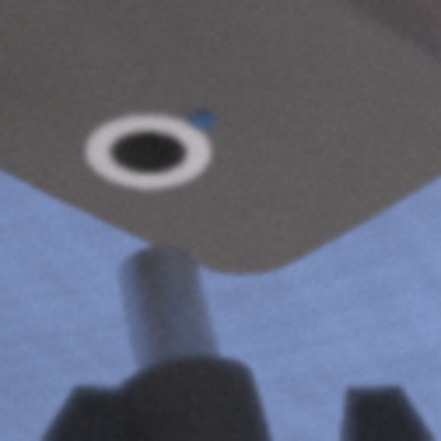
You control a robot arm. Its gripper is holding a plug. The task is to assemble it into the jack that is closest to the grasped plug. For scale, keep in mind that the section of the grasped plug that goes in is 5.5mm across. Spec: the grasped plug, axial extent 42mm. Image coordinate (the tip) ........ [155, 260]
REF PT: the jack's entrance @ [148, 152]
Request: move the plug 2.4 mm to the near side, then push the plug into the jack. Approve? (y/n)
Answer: No. That move goes the wrong way. Swing the plug's rear end 9 degrees left and 4 degrees to the far side, pivoting on its tip. Move the plug 2.4 mm to the far side. Then slide it straight in.
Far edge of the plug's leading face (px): [155, 276]
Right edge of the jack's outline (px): [188, 152]
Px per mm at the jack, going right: 13.2
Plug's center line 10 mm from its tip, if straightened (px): [157, 384]
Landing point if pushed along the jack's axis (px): [153, 133]
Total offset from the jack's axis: 2.5 mm
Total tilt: 10 degrees
